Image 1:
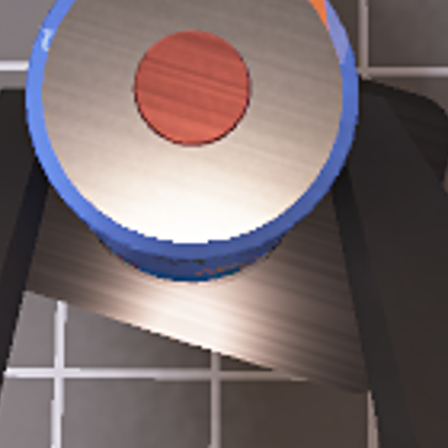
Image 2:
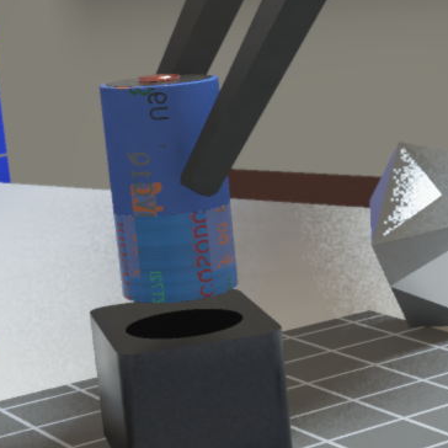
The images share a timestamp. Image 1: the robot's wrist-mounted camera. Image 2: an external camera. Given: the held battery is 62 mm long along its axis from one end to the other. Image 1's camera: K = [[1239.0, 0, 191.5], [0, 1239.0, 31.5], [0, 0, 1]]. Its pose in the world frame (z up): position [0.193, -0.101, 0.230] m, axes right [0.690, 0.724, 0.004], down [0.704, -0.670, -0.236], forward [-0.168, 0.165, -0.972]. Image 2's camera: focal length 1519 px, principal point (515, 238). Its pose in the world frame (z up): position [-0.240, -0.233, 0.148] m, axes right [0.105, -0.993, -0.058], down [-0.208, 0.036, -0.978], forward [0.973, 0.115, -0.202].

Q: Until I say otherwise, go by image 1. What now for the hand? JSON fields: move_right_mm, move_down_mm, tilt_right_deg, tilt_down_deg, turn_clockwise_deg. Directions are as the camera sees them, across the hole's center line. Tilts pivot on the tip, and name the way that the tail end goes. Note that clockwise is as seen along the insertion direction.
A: {"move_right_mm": 0.1, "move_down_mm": 0.1, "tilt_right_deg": 0, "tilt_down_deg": 0, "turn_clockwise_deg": 0}
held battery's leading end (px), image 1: (190, 168)
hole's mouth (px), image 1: (190, 177)
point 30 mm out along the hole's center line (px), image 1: (191, 149)
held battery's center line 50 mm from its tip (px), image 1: (191, 108)
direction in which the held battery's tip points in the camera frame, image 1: [0.00, 0.23, 0.97]
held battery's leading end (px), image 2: (180, 289)
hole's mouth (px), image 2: (184, 323)
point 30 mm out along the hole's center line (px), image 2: (174, 222)
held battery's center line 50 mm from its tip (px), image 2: (163, 119)
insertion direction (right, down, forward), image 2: [0.06, 0.98, 0.20]
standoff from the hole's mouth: 10.1 mm
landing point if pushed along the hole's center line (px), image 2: (184, 323)
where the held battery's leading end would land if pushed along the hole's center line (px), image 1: (190, 176)
